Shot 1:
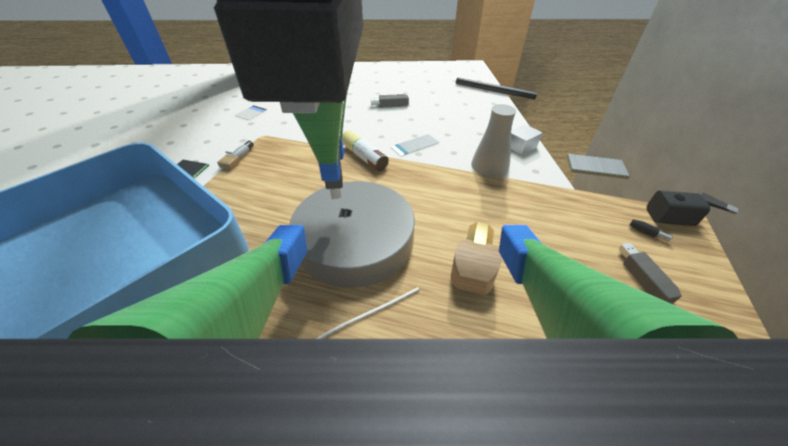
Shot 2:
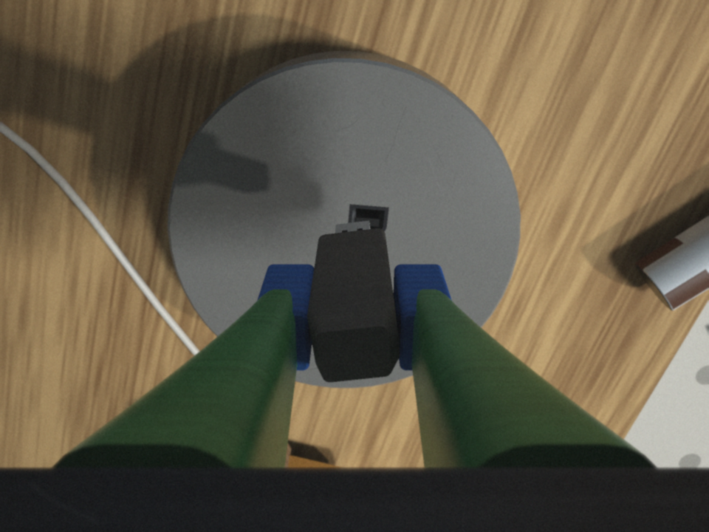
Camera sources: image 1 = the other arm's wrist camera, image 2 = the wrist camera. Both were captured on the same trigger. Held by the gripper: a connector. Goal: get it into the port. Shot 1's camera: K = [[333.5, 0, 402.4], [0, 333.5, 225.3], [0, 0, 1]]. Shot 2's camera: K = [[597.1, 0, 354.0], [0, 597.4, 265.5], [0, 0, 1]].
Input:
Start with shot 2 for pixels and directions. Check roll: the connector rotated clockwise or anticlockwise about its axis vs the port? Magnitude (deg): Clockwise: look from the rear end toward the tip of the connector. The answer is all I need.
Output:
12 degrees anticlockwise

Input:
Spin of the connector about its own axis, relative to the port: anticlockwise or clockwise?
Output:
Anticlockwise

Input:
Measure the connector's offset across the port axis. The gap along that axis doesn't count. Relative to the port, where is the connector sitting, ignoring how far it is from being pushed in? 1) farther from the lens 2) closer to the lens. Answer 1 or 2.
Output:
2

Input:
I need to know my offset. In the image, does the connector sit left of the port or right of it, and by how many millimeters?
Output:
Left of it, 3.5 mm

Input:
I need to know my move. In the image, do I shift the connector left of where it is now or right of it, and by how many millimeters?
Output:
Right of it, 3.5 mm
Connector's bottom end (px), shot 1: (336, 195)
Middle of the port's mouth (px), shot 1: (345, 213)
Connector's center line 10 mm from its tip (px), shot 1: (334, 185)
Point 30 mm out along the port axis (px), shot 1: (341, 183)
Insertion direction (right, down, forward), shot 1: [-0.02, 0.71, 0.71]
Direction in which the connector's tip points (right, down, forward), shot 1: [-0.02, 0.71, 0.71]
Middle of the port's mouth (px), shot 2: (367, 223)
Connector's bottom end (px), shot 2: (354, 236)
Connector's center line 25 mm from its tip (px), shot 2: (354, 281)
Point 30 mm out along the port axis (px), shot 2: (370, 267)
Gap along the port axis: 21.3 mm
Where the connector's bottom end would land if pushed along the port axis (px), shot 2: (354, 207)
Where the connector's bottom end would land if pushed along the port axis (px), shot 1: (339, 216)

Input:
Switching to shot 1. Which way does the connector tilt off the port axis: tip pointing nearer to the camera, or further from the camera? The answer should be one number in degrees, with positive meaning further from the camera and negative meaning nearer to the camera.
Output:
0
